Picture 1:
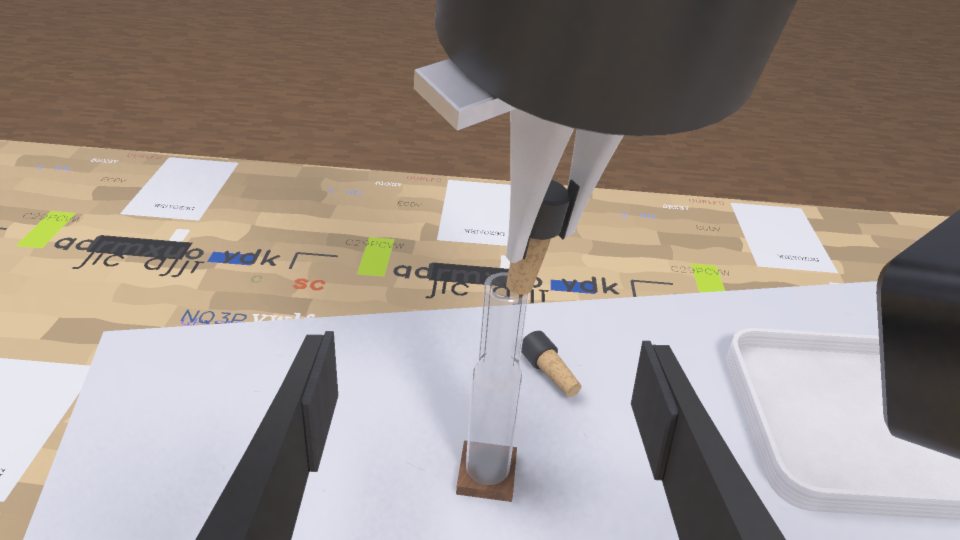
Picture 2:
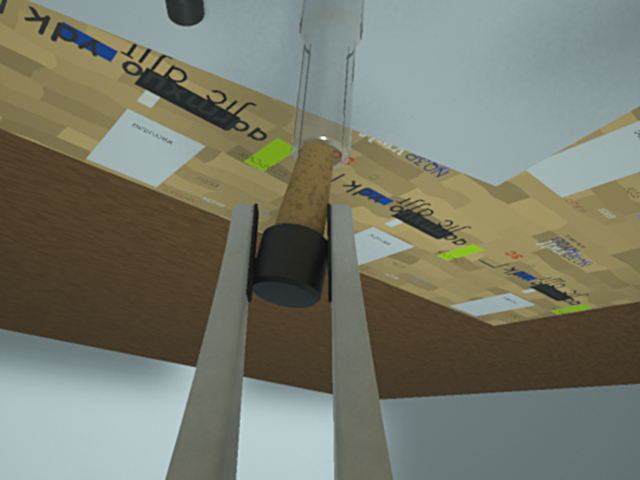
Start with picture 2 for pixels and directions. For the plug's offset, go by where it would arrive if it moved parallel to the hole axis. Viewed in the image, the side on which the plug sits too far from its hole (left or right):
Left
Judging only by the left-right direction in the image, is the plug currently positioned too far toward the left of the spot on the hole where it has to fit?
Yes
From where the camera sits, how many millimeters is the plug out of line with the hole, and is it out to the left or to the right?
0.8 mm, to the left
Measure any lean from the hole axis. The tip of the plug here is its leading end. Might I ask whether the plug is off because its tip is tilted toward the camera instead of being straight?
No
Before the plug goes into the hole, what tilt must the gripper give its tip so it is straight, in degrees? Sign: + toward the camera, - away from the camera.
+3°
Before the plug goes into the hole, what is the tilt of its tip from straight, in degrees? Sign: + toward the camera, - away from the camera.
-3°
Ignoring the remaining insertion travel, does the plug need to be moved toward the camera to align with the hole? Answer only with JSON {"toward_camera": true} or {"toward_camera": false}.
{"toward_camera": false}
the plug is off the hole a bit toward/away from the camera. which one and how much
toward, 5.9 mm
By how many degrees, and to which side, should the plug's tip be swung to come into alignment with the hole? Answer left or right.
7 degrees, left
